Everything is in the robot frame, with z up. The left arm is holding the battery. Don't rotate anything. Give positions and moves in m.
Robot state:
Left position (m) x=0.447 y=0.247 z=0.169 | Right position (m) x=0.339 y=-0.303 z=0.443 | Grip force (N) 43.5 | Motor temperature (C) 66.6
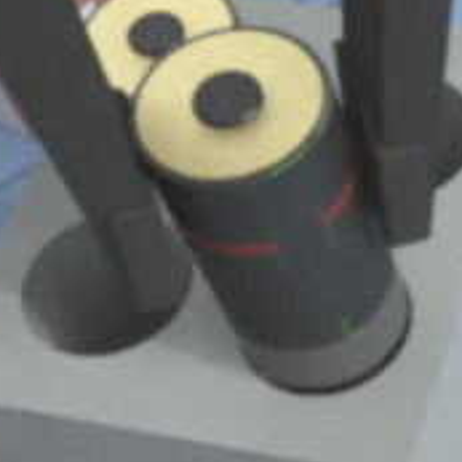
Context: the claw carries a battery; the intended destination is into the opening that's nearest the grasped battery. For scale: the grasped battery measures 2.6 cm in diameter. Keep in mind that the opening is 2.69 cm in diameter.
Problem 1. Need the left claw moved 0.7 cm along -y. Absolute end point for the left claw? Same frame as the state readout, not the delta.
x=0.447 y=0.240 z=0.169
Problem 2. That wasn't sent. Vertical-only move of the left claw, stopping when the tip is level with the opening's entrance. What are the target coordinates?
x=0.447 y=0.247 z=0.167
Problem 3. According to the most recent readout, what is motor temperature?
66.6 C
